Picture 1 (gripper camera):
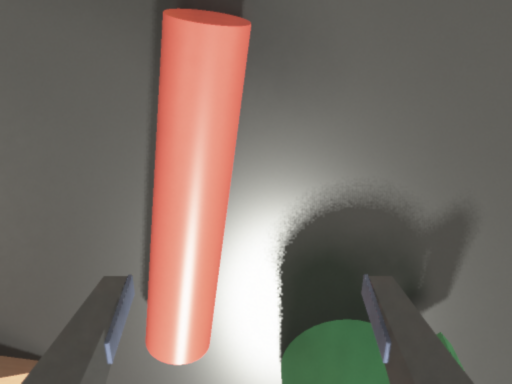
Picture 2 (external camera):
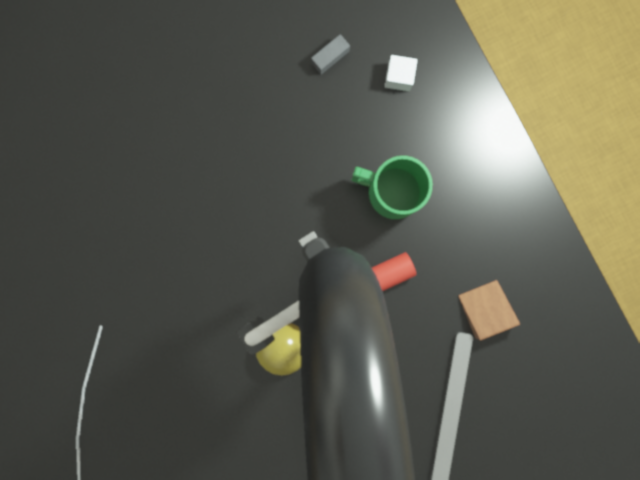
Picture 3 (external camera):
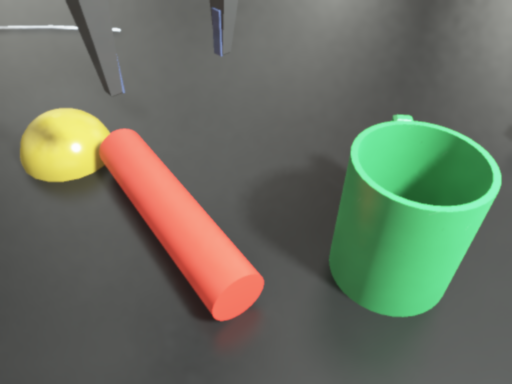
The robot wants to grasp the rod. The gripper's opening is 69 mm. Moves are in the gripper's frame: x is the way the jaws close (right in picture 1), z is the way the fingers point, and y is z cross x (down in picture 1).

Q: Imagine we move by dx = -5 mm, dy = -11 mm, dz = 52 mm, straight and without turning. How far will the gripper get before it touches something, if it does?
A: All the way
